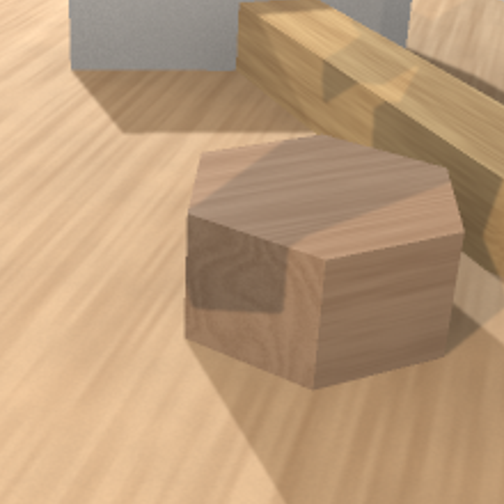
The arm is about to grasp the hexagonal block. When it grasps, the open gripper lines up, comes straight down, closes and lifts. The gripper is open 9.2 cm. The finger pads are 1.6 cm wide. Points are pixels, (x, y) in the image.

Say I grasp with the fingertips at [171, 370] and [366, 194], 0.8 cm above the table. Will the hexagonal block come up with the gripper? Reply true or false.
true
